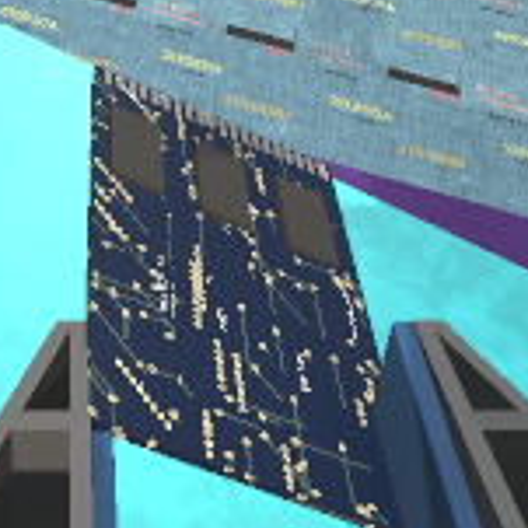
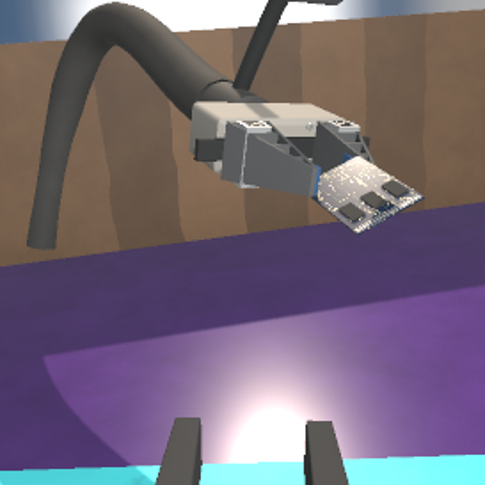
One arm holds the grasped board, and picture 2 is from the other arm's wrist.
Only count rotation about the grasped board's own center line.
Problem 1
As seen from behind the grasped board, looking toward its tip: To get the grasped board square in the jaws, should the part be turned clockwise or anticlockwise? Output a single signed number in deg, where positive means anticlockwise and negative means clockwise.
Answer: 27
